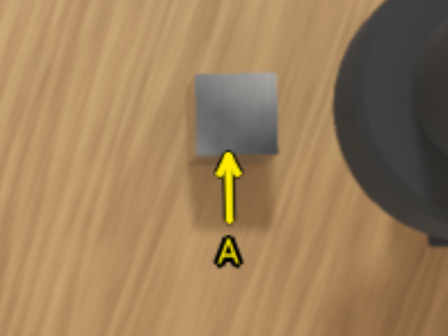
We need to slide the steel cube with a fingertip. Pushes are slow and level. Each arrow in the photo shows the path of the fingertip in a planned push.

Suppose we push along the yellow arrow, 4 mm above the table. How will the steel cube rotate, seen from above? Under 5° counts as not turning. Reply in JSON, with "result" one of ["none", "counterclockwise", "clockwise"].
{"result": "none"}

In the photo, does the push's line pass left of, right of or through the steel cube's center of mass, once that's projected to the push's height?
Through it

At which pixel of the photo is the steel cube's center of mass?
(231, 120)

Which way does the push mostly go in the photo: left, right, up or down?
up

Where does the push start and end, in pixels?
From (229, 220) to (228, 155)
